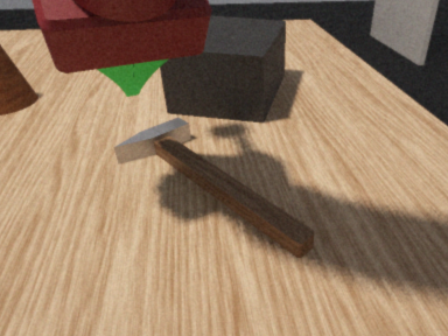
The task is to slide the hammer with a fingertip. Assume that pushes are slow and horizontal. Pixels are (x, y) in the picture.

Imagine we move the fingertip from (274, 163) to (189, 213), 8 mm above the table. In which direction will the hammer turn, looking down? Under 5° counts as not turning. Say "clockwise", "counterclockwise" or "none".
clockwise
